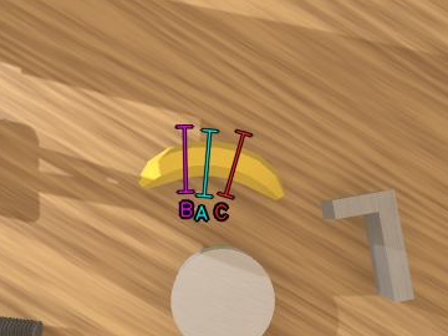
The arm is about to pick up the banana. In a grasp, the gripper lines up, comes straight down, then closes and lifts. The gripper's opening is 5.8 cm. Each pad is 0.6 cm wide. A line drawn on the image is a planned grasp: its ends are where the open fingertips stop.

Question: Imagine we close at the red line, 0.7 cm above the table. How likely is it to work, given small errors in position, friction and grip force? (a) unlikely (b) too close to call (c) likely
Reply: c
